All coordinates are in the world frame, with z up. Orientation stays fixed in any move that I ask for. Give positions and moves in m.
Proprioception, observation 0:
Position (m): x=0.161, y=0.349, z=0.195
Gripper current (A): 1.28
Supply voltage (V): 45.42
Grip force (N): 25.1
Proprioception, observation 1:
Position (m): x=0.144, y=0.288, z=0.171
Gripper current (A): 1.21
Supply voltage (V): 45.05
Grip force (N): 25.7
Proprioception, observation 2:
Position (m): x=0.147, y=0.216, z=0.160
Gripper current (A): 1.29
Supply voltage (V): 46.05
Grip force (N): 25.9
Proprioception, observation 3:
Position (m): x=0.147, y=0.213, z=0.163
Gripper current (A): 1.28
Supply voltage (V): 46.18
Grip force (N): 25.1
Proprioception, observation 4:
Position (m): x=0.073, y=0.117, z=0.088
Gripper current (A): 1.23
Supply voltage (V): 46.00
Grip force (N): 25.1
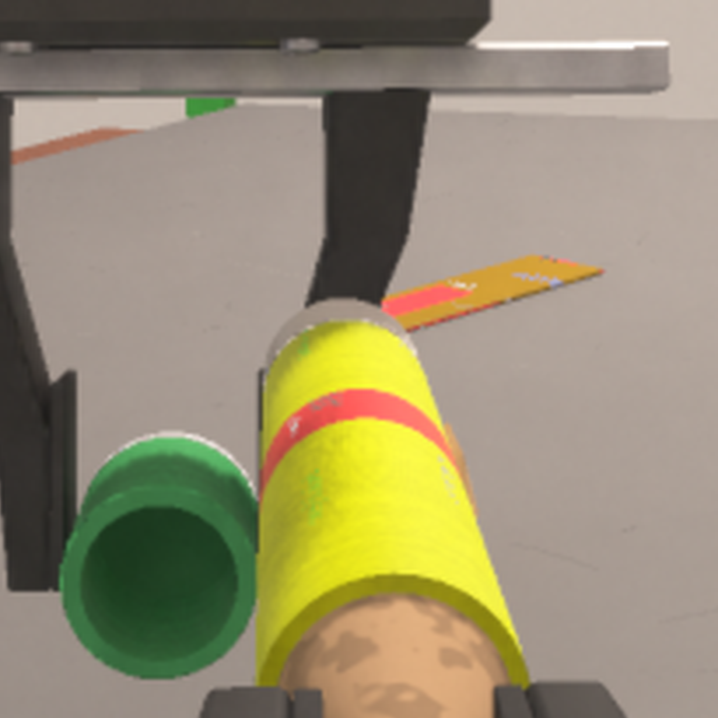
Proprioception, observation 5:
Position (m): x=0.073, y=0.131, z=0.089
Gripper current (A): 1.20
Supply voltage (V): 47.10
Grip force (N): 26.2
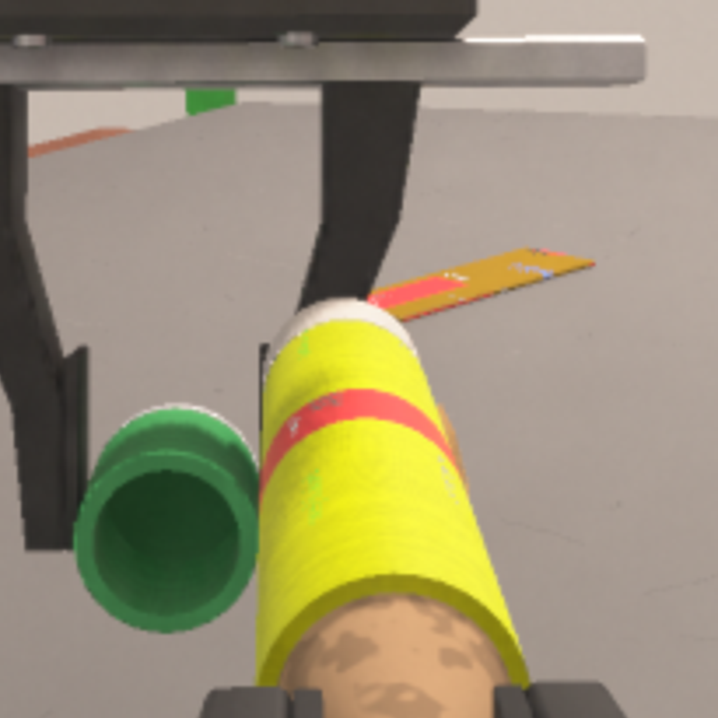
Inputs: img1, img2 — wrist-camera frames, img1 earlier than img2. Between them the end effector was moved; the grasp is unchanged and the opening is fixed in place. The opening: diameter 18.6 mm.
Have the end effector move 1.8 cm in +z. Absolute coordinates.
x=0.073, y=0.131, z=0.107
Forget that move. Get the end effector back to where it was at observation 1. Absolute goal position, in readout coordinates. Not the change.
x=0.144, y=0.288, z=0.171
